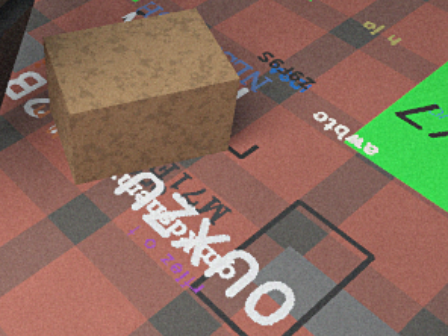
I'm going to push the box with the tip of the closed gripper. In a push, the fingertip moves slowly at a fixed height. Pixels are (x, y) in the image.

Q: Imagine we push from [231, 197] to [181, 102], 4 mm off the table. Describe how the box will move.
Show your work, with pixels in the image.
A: In the image, it goes mostly up.
The center of mass is at [136, 94]. Projected to the push's height, it's at [136, 121].
The push's line passes right of the center of mass.
Pushing up, right of the center of mass, turns it counterclockwise.
Answer: It slides, and turns counterclockwise by about 55° (seen from above).
